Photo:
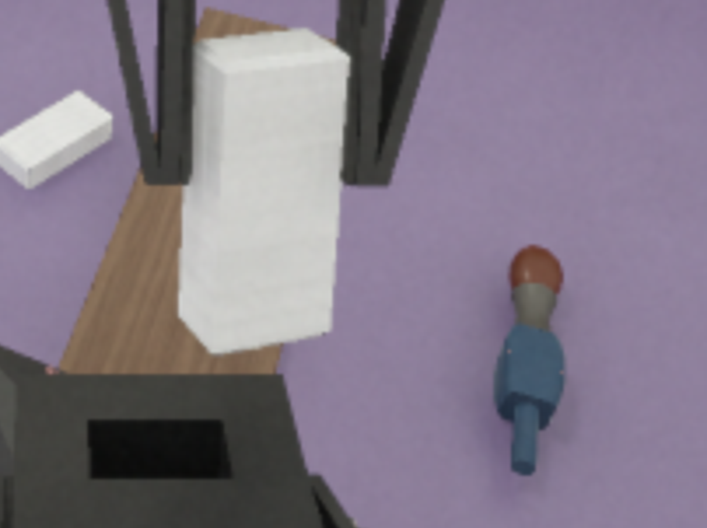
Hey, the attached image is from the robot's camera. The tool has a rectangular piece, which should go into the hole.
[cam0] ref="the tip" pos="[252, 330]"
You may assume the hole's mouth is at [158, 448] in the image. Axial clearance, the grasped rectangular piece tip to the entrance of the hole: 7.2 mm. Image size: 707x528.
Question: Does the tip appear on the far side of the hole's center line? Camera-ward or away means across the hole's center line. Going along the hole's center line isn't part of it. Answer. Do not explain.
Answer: yes
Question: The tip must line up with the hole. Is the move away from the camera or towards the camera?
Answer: towards
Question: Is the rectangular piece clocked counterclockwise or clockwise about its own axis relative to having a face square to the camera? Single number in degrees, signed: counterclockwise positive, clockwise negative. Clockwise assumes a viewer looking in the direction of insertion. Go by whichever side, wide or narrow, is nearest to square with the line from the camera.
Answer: 29
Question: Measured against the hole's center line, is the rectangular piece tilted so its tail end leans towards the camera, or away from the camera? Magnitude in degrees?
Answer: away, 6 degrees
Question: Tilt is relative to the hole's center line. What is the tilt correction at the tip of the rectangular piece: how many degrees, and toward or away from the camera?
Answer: 6° away from the camera
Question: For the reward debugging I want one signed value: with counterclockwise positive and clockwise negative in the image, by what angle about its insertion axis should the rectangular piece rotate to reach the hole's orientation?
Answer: -19°
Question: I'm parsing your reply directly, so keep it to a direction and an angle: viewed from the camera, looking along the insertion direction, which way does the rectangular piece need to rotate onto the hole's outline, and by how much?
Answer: clockwise 19°
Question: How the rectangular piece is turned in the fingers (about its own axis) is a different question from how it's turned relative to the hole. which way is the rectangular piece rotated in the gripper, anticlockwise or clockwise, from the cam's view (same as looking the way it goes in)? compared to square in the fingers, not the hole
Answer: anticlockwise
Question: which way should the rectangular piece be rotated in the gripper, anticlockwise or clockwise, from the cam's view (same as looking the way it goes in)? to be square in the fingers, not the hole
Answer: clockwise
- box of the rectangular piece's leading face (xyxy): [189, 306, 317, 355]
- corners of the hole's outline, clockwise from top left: [86, 419], [222, 419], [233, 478], [90, 478]
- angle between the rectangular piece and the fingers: 7 degrees
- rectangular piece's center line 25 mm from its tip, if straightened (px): [269, 91]
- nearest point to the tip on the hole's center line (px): [160, 383]
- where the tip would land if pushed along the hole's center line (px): [248, 392]
